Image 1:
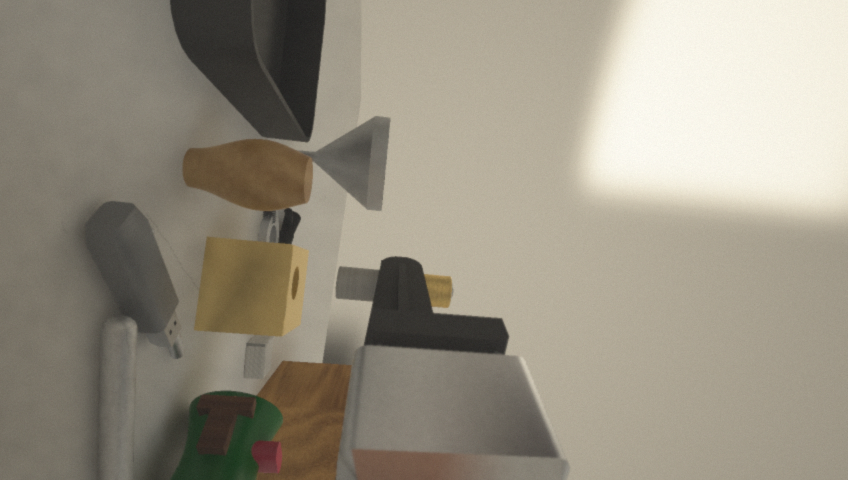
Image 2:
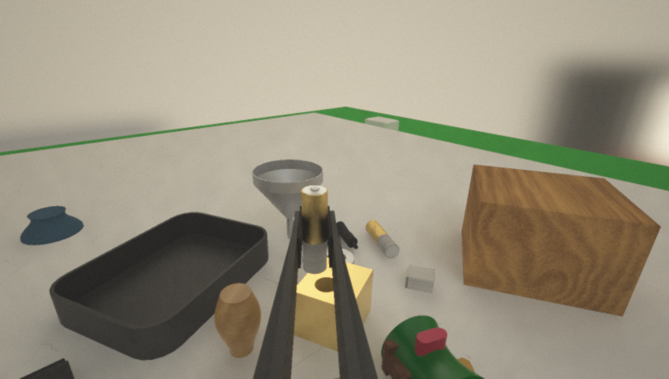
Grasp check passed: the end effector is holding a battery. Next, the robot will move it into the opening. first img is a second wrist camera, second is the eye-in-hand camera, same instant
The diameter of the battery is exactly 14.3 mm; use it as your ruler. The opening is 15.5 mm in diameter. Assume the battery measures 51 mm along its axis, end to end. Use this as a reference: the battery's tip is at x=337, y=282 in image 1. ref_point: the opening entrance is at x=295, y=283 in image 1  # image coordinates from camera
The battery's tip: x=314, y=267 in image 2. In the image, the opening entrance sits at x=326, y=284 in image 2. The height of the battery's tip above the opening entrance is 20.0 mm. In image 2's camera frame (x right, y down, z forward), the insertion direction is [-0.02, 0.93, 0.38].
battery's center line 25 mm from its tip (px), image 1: x=394, y=287
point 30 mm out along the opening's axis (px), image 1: x=360, y=288
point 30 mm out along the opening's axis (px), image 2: x=326, y=244
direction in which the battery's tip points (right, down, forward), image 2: [-0.02, 0.92, 0.38]
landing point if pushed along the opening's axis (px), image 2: x=315, y=294
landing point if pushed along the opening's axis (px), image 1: x=291, y=278
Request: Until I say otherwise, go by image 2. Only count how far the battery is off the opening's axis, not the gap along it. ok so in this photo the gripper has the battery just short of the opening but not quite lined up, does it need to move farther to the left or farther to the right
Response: farther to the right
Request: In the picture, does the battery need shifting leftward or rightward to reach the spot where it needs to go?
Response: It needs shifting rightward.
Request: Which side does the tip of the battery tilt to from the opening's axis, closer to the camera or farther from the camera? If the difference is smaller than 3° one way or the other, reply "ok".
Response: ok
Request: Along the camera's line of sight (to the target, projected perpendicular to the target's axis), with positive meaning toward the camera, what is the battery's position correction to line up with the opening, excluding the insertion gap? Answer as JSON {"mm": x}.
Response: {"mm": -9.5}
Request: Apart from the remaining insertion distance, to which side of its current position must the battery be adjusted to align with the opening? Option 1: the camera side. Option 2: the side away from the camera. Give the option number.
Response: 2
